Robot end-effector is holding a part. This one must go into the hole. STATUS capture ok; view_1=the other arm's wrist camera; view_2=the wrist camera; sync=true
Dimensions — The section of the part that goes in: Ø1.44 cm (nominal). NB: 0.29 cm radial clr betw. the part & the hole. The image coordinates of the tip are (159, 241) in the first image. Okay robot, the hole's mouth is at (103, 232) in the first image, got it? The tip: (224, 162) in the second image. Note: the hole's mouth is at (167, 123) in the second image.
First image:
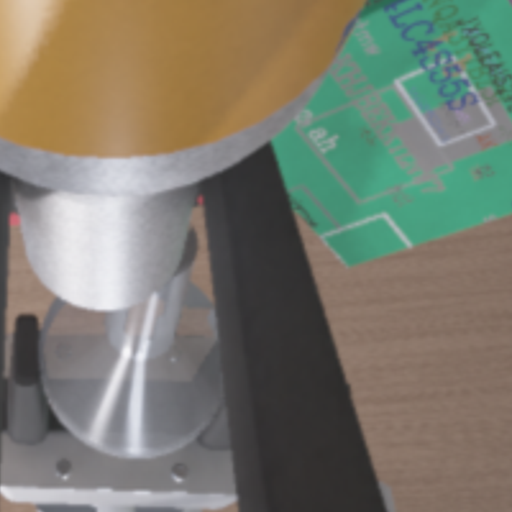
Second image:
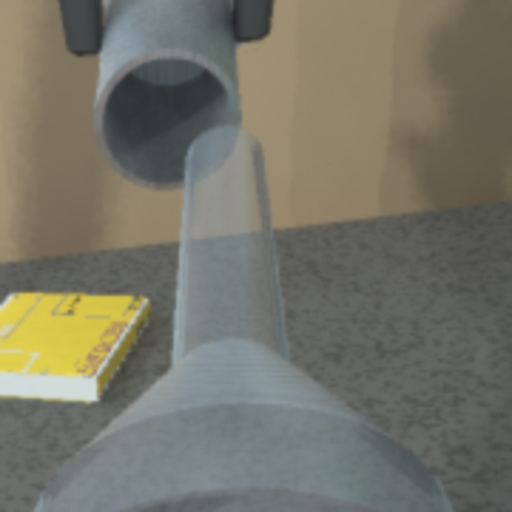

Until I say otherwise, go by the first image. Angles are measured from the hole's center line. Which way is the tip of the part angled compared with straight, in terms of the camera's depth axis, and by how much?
Toward the camera, 2°
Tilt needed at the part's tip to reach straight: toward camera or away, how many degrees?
Away, 2°
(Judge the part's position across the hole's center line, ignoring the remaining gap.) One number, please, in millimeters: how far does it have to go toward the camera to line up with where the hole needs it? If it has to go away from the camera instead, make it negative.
+3.2 mm
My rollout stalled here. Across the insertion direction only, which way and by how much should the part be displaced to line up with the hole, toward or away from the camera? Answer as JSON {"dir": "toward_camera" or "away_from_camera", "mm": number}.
{"dir": "toward_camera", "mm": 3.2}
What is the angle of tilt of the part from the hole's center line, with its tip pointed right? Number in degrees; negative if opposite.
1
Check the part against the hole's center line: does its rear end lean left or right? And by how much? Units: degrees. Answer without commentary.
left, 1°
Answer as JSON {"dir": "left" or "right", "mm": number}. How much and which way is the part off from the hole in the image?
{"dir": "right", "mm": 8.2}
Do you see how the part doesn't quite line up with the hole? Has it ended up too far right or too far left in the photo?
It's ended up too far right.
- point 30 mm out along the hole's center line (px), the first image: (102, 297)
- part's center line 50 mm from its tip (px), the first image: (140, 324)
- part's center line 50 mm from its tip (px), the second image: (230, 389)
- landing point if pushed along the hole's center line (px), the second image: (223, 132)
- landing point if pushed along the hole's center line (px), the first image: (163, 218)
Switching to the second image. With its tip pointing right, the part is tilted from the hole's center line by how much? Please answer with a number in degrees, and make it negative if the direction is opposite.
1
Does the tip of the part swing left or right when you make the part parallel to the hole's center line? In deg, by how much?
left, 1°
